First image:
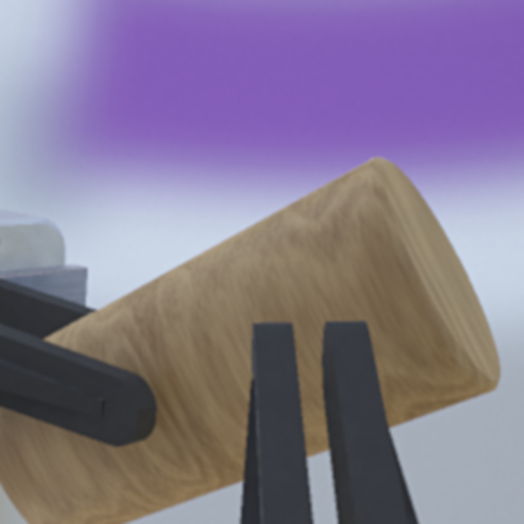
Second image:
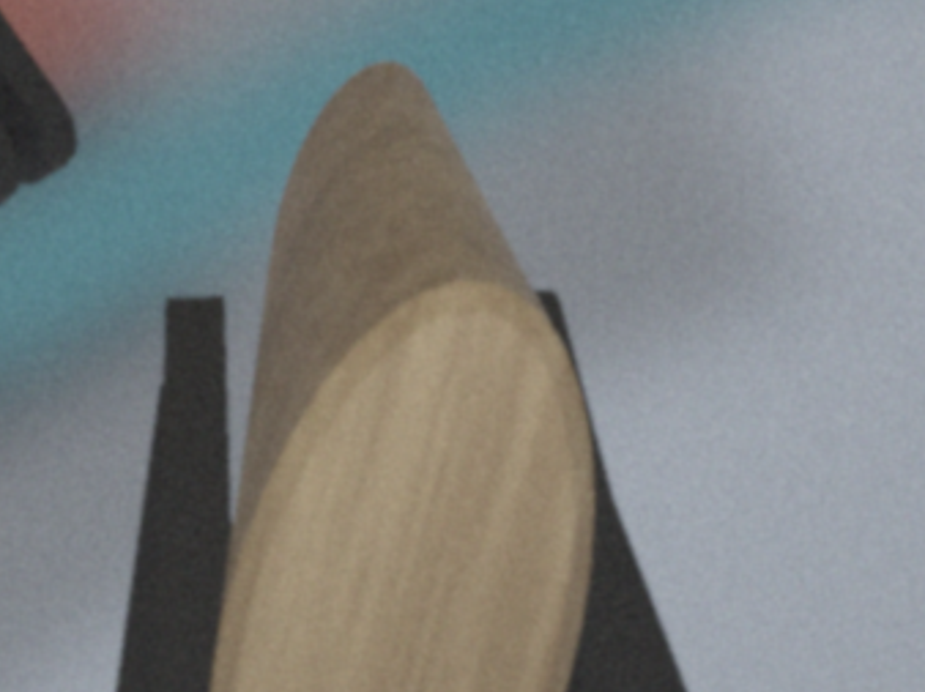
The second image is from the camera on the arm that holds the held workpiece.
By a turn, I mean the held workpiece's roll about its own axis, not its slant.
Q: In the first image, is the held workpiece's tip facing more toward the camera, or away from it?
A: toward
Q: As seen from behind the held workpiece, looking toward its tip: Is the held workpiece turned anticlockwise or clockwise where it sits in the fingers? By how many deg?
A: clockwise, 13.2 degrees
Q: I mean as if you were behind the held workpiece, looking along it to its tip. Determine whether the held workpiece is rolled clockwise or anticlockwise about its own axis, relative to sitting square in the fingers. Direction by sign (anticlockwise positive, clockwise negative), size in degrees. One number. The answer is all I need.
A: -13.2
